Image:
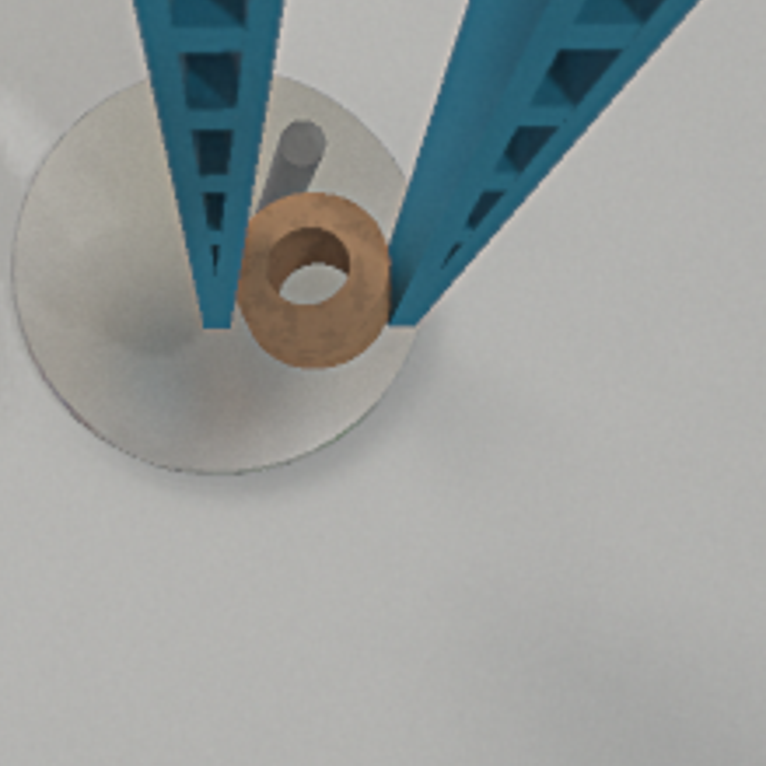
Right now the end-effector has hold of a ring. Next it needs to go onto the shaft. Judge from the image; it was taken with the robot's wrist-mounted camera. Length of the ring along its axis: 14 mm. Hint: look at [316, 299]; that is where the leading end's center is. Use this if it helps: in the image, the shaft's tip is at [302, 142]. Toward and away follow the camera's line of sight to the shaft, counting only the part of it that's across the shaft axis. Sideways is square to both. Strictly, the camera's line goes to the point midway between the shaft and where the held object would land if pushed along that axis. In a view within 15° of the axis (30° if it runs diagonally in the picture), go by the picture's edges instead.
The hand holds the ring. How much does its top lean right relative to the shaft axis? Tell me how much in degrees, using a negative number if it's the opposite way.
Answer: -15
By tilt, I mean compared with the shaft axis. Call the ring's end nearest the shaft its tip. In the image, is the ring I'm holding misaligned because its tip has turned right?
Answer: Yes
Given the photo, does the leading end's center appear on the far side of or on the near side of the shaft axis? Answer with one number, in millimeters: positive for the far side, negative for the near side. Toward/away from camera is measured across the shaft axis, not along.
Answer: -27
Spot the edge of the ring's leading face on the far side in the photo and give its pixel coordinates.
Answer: [347, 236]
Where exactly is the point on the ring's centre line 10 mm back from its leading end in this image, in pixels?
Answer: [310, 276]
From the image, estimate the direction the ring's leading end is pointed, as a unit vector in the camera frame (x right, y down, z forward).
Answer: [0.23, 0.24, 0.94]
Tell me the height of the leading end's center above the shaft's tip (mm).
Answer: 13
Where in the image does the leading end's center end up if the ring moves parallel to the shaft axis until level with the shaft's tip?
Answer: [304, 317]
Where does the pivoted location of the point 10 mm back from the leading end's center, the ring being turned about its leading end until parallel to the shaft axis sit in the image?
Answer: [327, 284]
